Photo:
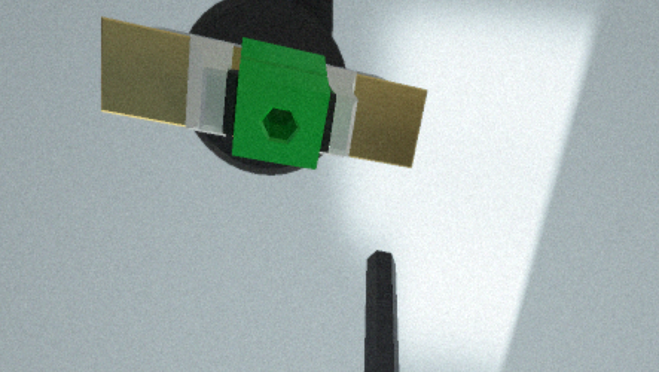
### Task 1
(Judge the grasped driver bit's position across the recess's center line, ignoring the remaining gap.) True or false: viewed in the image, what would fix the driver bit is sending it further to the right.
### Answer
False
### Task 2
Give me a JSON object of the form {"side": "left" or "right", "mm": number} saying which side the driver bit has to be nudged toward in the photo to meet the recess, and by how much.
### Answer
{"side": "left", "mm": 18.4}
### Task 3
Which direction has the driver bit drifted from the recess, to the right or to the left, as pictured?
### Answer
It has drifted to the right.
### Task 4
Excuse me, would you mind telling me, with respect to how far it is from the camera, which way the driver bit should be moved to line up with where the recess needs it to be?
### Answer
Nearer the camera
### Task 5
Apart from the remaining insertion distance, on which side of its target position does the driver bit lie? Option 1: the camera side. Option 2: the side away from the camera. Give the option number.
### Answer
2
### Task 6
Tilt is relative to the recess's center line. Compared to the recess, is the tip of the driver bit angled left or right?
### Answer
Right.
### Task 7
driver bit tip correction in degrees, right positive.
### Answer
-7
